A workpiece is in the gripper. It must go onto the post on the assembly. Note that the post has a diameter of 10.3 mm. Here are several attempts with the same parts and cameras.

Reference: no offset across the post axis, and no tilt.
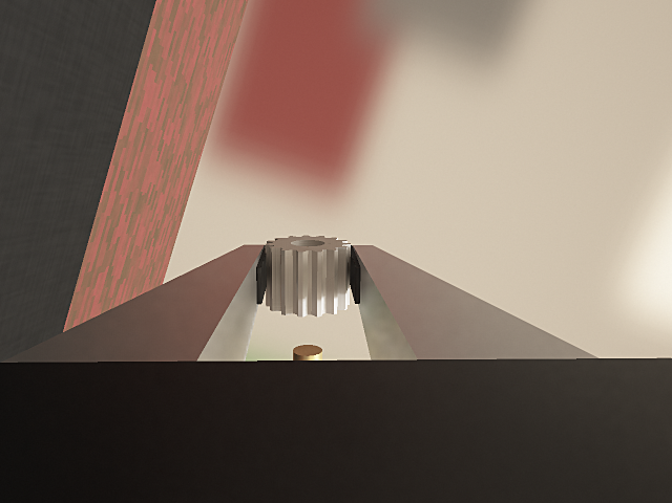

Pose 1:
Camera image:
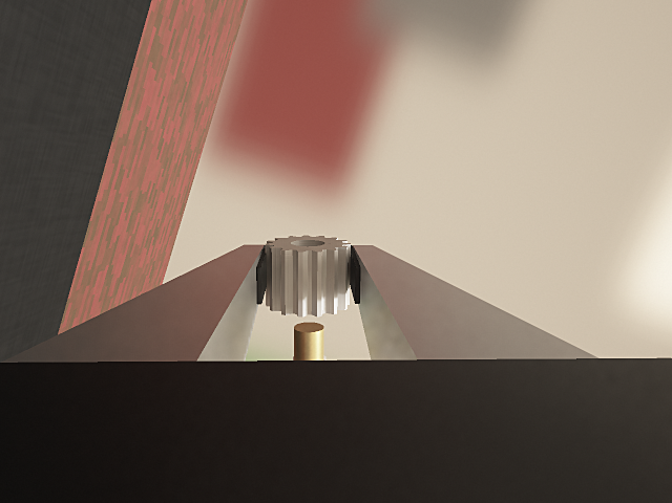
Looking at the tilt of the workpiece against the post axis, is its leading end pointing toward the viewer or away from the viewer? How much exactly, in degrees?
0°

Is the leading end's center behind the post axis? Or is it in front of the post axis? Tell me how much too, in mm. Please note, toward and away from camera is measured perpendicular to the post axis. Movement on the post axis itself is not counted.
behind, 2 mm
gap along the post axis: 8 mm

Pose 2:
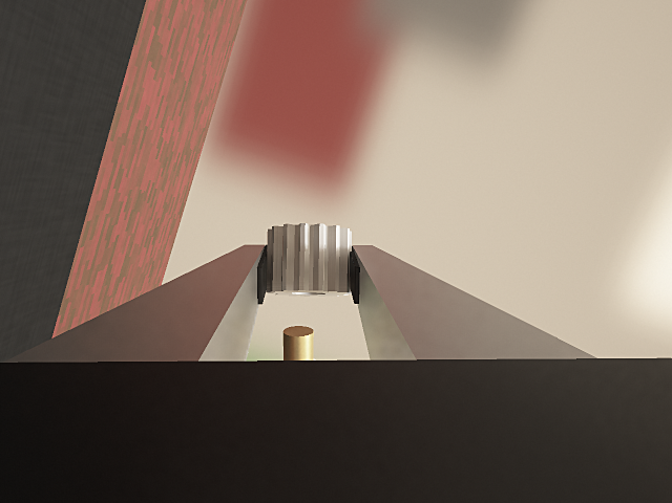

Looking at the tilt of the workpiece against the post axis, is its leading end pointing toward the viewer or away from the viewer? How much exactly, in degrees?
toward, 21°

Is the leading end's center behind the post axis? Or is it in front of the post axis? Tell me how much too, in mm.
0 mm
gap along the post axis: 13 mm

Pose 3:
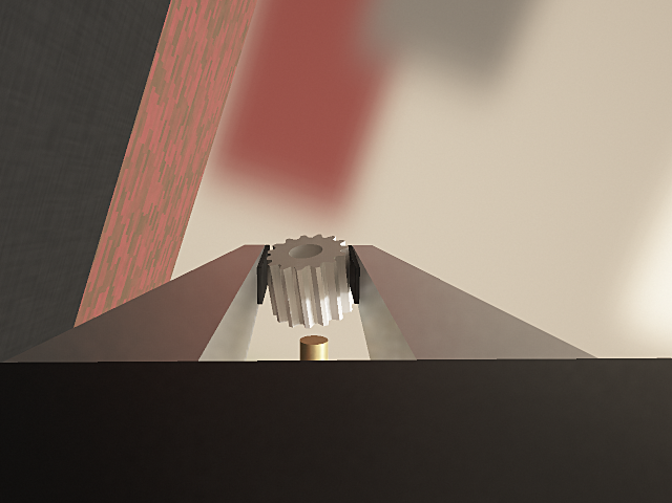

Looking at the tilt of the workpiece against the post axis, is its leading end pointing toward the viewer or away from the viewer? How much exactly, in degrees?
away, 14°

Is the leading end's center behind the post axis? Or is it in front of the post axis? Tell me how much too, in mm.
in front, 7 mm
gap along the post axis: 15 mm

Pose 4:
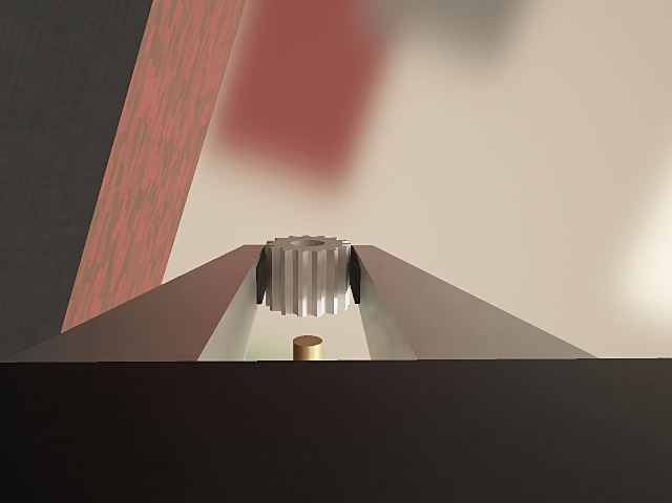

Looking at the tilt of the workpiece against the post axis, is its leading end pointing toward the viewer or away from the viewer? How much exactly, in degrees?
0°

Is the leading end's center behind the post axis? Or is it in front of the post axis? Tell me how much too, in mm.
0 mm
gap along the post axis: 13 mm

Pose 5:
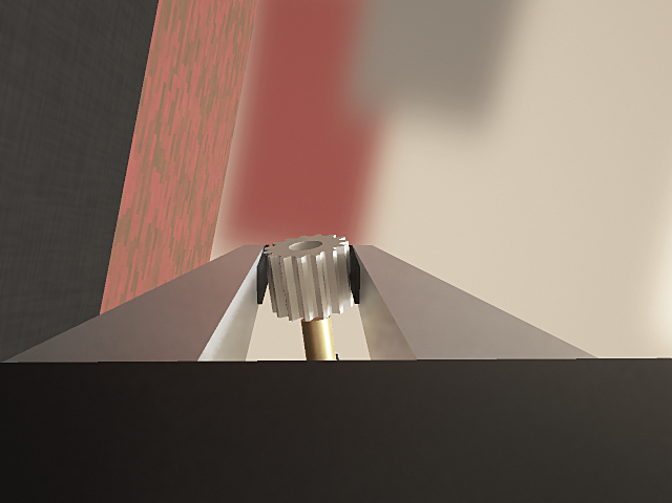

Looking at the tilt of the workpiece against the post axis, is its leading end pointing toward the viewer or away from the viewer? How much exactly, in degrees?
away, 12°

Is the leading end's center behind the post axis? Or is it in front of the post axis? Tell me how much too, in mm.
0 mm
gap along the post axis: 5 mm

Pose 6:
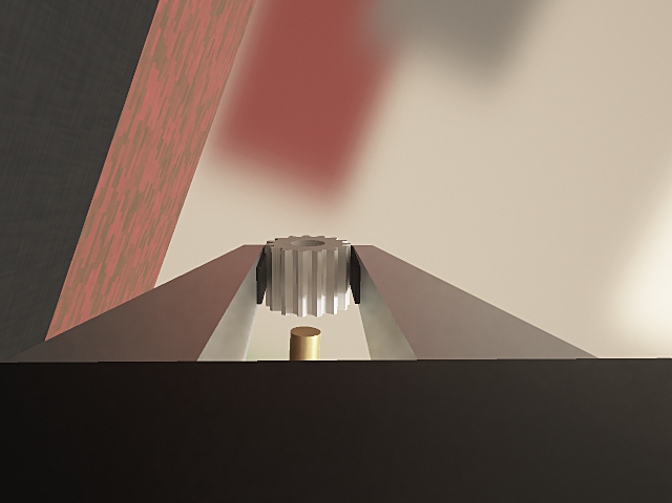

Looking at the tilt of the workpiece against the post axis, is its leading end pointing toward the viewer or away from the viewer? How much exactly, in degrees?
away, 1°

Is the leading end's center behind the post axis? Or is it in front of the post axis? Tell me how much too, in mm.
behind, 4 mm
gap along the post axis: 8 mm

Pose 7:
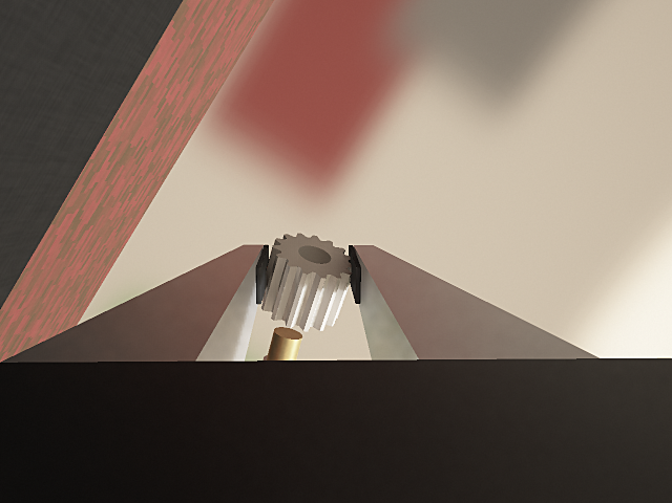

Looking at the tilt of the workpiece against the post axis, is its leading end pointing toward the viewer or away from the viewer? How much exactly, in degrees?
away, 15°

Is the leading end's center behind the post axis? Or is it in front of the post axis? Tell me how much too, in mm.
behind, 1 mm
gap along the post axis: 10 mm
